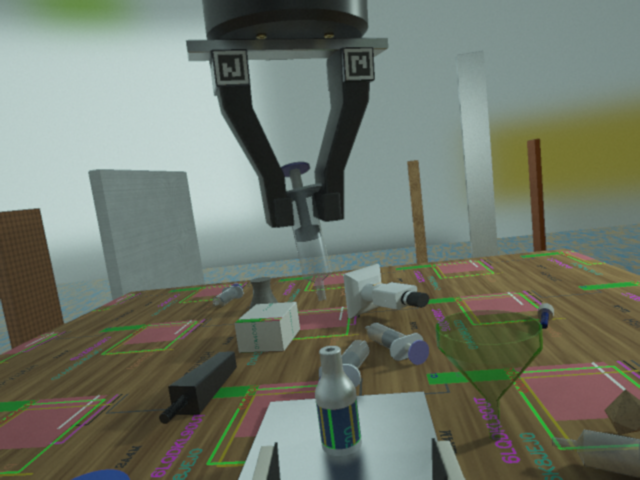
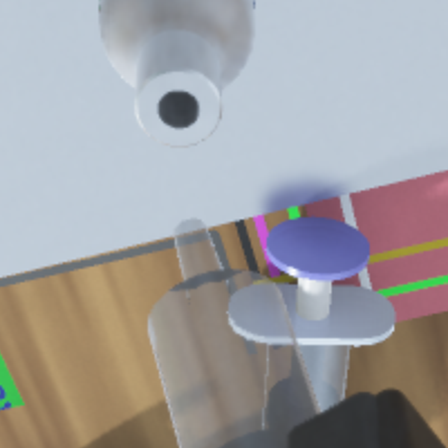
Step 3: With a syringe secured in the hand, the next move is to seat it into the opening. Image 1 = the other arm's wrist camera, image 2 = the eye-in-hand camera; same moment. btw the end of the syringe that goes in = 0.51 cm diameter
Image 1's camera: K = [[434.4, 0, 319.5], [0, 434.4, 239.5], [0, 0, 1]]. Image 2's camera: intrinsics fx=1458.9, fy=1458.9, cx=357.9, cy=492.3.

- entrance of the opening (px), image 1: [329, 349]
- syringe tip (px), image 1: [322, 300]
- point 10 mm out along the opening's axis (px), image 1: [327, 332]
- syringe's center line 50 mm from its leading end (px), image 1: [303, 214]
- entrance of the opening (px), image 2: [178, 109]
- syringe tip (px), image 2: [189, 230]
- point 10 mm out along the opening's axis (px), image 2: [179, 146]
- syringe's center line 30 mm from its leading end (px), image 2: [249, 427]
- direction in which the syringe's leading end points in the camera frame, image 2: [-0.28, -0.82, 0.50]
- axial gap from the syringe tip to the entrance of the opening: 27.9 mm
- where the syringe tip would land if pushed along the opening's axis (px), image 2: [187, 119]
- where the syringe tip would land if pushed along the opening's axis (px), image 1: [328, 348]
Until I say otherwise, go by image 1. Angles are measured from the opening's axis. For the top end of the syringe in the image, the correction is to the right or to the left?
right
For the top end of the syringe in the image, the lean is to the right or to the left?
left
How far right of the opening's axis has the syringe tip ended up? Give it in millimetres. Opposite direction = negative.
-0.5
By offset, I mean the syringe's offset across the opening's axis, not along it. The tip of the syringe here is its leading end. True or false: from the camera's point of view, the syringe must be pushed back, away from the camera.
False
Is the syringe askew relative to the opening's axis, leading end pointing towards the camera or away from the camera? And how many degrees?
towards, 18 degrees
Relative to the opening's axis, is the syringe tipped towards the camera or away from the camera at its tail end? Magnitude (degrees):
away, 18 degrees
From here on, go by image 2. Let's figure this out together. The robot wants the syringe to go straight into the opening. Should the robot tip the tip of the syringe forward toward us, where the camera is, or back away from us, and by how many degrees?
Back away from us, 15 degrees.
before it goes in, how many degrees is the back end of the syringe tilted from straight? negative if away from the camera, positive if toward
-15°
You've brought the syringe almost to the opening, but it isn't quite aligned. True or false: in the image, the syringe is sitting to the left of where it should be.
False
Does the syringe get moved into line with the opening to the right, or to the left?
left
